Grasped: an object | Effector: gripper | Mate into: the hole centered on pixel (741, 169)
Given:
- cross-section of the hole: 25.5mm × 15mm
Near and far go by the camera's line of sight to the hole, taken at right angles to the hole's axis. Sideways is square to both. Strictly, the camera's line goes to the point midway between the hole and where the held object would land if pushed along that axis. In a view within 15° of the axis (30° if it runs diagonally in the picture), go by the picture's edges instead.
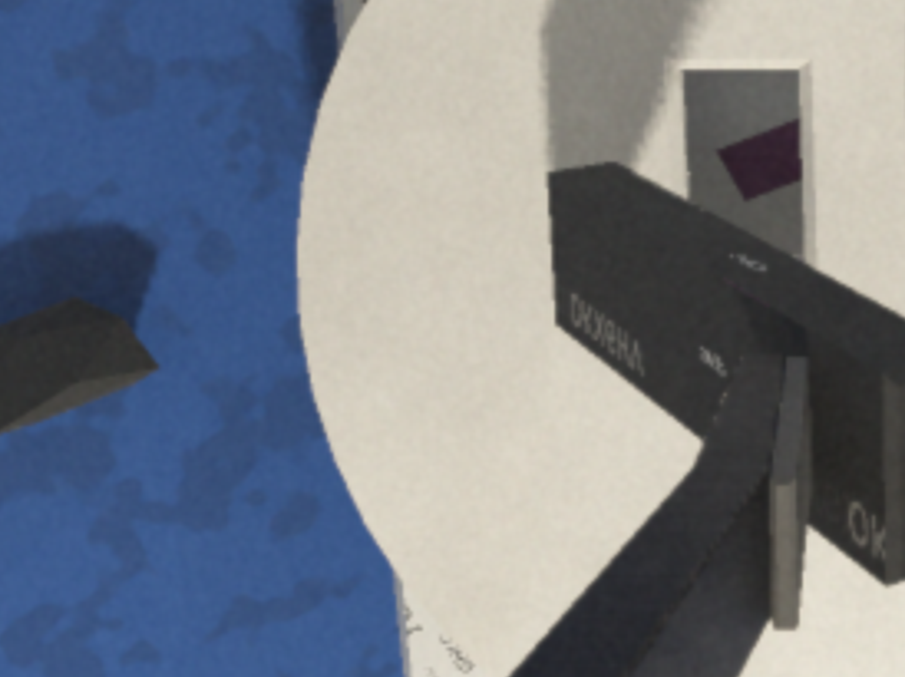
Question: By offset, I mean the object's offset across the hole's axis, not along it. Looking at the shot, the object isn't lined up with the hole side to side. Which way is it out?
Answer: Left
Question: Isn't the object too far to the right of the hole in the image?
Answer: No
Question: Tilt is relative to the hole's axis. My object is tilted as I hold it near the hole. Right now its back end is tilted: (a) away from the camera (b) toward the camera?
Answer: b
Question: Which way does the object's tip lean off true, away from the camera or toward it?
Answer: Away
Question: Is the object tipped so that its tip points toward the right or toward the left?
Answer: Its tip points toward the left.
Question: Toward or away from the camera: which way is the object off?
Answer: Away from the camera
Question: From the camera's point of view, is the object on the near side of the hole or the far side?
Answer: The far side.
